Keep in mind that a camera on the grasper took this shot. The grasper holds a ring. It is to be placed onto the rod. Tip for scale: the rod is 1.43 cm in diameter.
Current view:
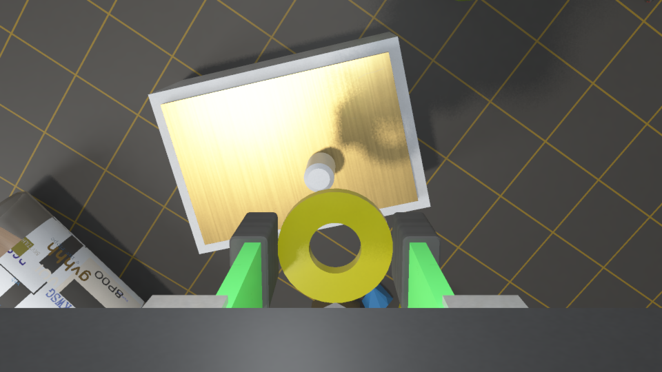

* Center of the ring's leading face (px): (335, 242)
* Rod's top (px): (318, 179)
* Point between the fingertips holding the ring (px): (335, 245)
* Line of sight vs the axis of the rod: 17 degrees
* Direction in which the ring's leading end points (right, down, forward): [0.01, -0.18, 0.98]
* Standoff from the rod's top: 88.7 mm
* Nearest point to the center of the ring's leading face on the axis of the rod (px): (304, 258)
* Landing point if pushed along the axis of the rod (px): (340, 167)
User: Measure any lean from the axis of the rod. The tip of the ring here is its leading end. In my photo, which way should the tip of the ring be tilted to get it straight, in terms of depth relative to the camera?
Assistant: Toward the camera
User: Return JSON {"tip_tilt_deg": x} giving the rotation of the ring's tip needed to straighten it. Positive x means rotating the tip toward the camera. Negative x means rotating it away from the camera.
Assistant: {"tip_tilt_deg": 7}
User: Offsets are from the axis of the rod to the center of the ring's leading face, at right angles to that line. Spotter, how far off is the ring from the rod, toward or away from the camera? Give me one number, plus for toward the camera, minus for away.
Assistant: +6.7 mm
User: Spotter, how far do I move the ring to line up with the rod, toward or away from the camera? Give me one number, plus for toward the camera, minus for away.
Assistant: -6.7 mm
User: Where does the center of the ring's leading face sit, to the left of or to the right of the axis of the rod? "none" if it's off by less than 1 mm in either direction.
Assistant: Right
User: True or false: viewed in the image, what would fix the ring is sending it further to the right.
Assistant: False
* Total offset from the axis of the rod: 11.3 mm
